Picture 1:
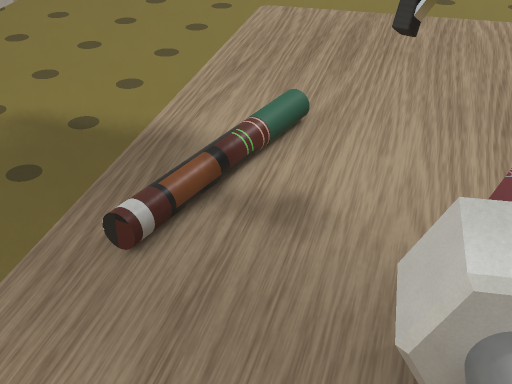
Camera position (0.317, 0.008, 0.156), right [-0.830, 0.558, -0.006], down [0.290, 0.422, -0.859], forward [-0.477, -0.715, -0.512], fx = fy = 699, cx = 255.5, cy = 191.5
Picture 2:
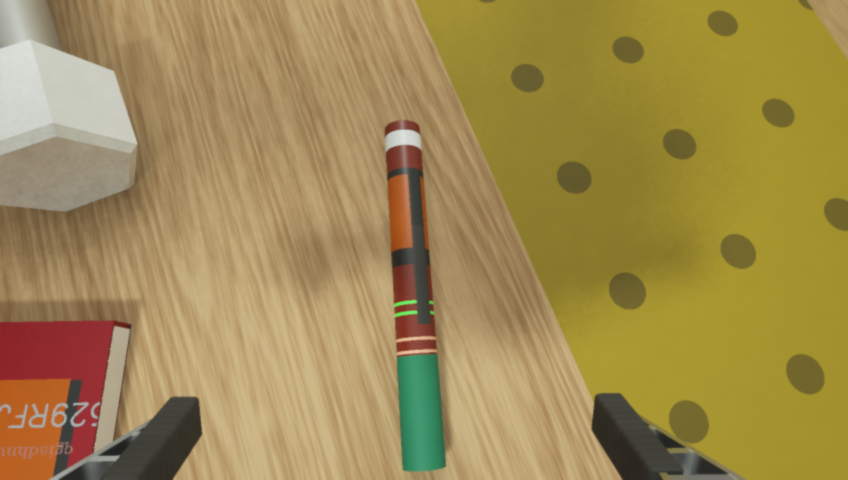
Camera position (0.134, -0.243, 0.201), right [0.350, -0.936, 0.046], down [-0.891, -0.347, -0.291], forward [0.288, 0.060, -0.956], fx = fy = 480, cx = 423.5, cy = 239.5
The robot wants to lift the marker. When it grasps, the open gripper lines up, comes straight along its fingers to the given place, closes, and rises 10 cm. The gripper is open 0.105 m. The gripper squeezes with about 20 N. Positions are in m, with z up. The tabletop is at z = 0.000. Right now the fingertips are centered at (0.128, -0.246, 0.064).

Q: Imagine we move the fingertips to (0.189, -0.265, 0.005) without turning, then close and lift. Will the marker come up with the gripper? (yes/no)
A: yes
